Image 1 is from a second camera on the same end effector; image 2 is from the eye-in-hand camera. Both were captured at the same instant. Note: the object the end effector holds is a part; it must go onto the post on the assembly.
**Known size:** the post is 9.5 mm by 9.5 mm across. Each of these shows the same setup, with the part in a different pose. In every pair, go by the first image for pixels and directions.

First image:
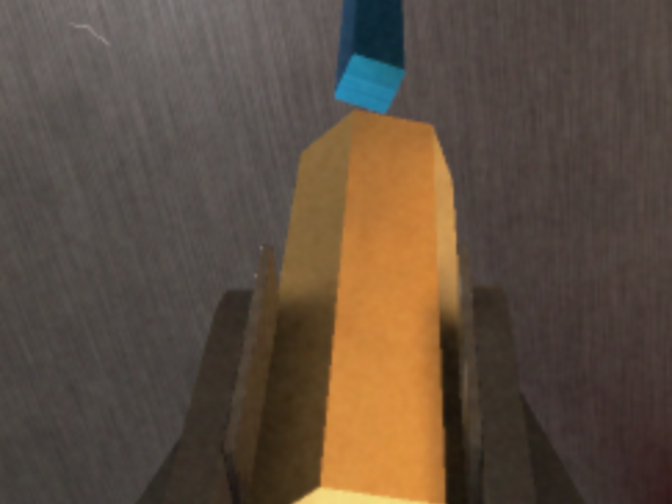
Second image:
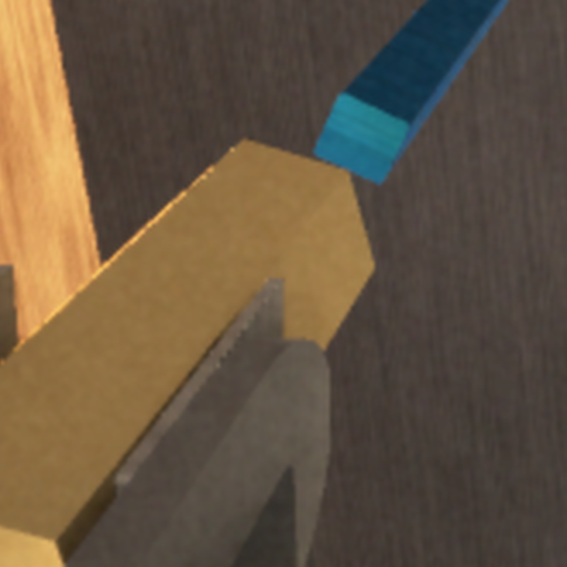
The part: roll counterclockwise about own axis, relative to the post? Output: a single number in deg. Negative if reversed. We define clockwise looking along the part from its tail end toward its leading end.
8
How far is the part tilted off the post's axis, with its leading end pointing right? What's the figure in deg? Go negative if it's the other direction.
2
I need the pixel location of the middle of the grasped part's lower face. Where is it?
[377, 166]
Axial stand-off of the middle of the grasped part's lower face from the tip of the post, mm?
19.4 mm

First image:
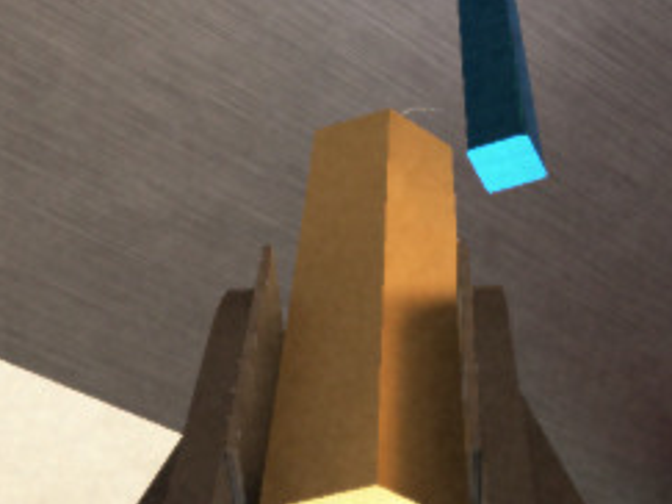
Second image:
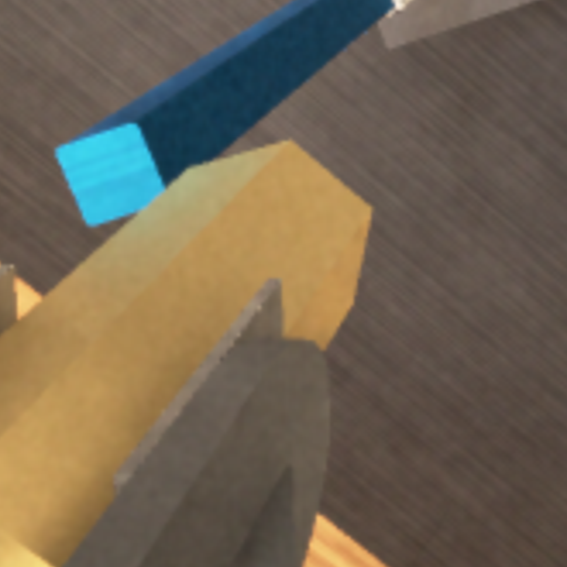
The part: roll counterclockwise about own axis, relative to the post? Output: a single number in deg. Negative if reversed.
-2
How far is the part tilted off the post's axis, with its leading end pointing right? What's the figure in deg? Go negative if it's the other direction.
-1
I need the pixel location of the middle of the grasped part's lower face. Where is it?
[378, 166]
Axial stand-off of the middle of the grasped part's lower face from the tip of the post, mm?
3.8 mm

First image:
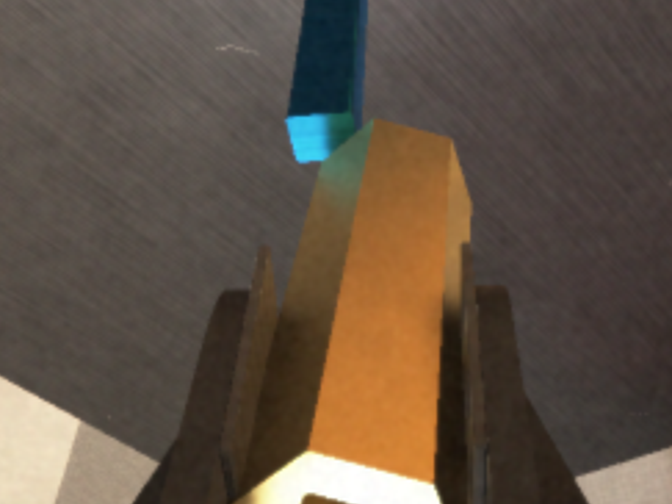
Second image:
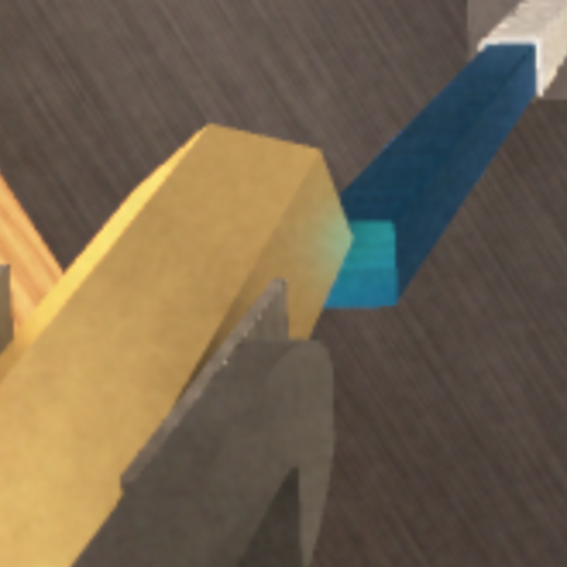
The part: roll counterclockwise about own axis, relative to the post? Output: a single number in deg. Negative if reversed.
-20
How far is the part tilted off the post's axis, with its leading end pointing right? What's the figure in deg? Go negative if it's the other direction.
6
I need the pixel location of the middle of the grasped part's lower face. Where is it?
[396, 180]
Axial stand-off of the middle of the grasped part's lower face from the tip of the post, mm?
2.6 mm

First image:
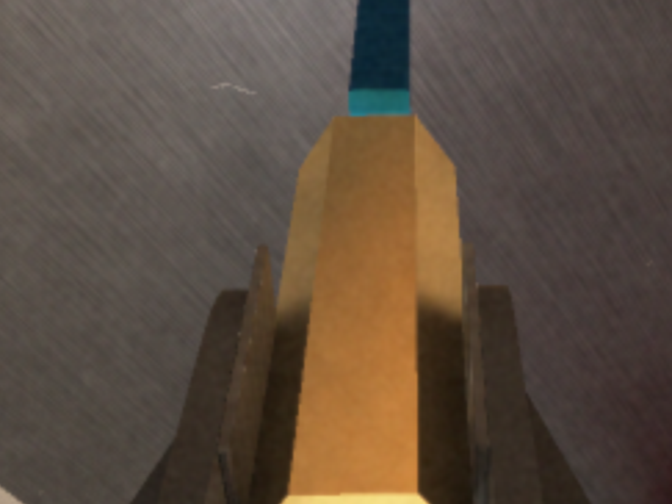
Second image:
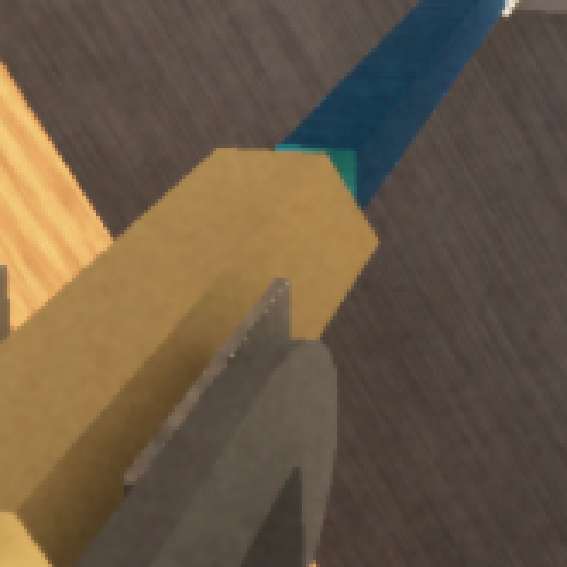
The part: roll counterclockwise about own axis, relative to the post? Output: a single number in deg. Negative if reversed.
0
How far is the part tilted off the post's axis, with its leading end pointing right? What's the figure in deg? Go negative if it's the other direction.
0
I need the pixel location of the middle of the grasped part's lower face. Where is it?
[377, 166]
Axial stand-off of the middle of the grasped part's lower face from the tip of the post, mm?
10.4 mm

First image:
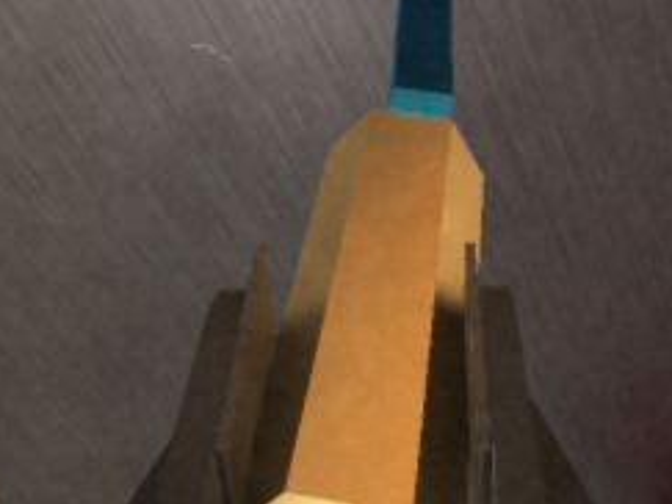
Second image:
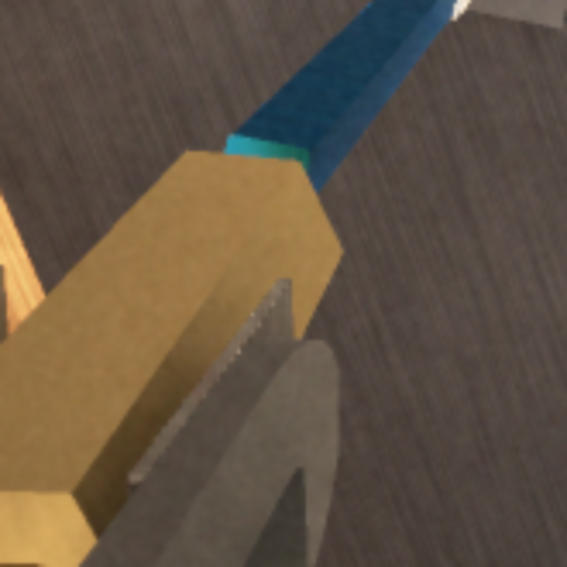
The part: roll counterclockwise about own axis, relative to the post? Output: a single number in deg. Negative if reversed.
3
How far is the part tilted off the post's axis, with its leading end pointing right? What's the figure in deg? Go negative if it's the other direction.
5
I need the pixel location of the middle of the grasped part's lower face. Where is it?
[405, 162]
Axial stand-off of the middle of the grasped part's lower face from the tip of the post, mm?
10.8 mm

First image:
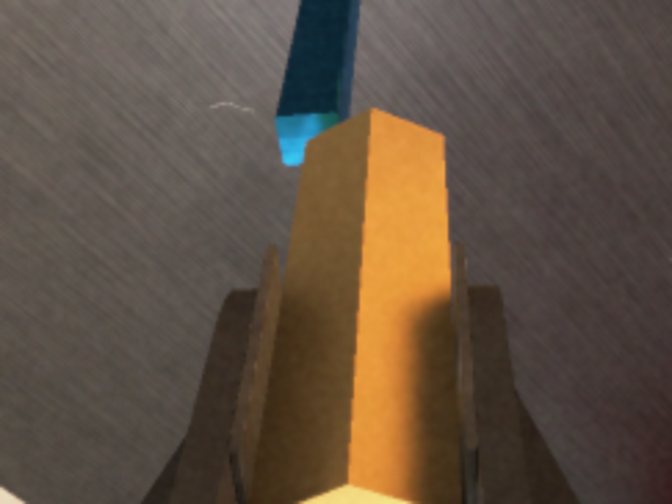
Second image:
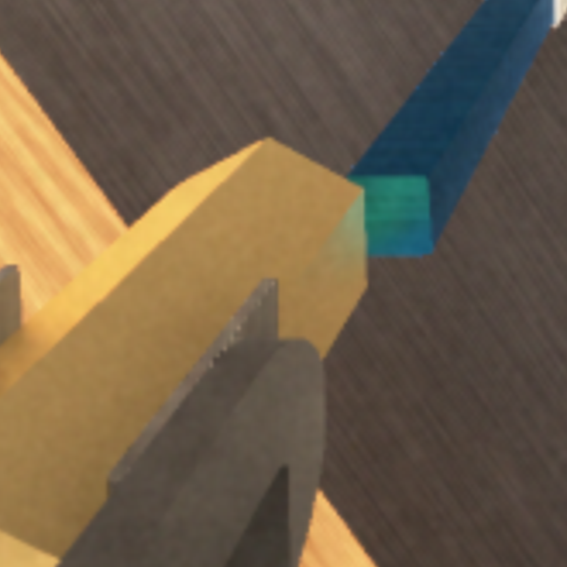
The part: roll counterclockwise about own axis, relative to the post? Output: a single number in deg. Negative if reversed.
27
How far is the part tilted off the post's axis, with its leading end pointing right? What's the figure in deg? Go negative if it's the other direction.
0
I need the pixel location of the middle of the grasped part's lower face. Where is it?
[377, 166]
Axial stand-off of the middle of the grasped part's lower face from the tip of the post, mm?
5.1 mm
